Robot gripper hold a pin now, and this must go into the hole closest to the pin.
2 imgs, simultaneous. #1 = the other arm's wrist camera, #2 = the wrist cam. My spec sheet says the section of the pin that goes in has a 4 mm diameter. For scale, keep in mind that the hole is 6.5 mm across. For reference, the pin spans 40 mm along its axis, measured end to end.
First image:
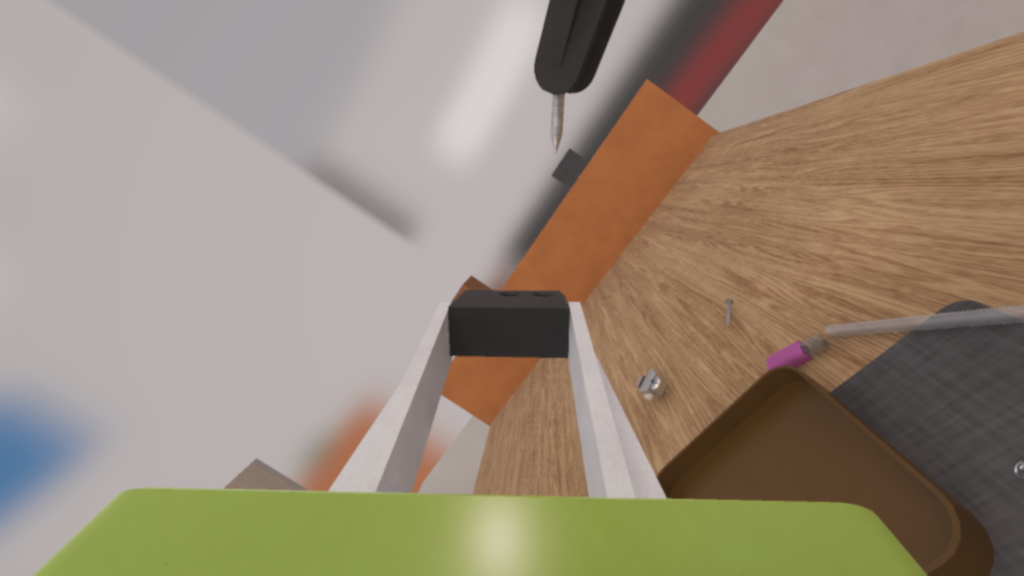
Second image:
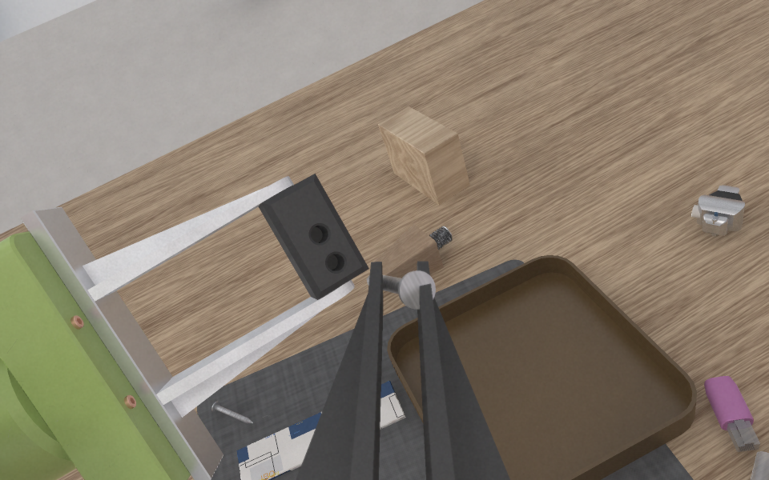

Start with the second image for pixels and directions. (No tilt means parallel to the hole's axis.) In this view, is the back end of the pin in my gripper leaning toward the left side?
No

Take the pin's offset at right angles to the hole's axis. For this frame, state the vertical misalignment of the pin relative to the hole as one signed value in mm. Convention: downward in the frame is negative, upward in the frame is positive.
-4 mm

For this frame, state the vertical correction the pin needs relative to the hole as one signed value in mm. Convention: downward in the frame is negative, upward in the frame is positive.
+4 mm
